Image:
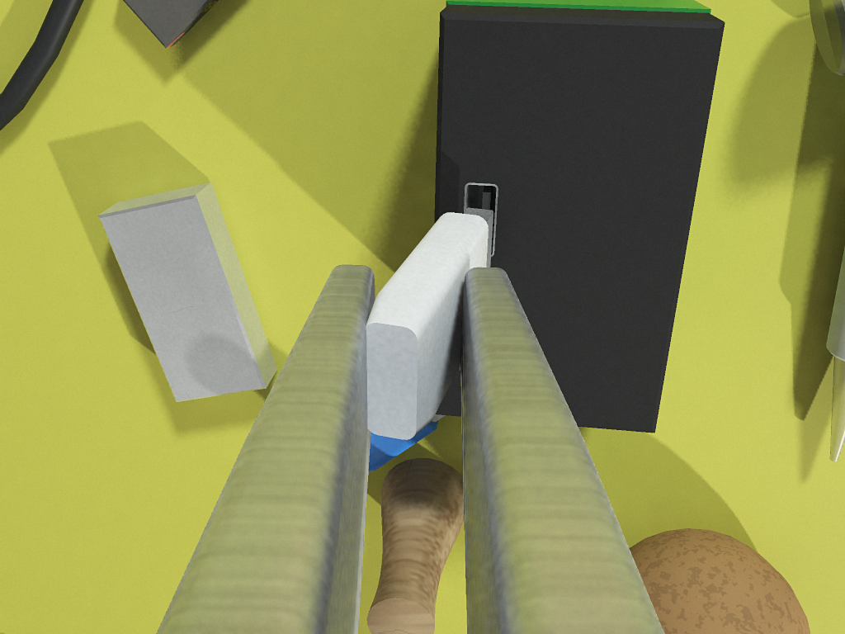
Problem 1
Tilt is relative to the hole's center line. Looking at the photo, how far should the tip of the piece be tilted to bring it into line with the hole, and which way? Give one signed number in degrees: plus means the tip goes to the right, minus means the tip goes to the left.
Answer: -8.7°
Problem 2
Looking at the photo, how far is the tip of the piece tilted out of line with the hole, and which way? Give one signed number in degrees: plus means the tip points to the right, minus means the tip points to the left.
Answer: 8.7°
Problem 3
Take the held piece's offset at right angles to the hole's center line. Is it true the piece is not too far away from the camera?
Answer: No
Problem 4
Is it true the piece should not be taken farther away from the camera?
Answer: Yes
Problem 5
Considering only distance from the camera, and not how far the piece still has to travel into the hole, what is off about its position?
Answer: It is too far from the camera
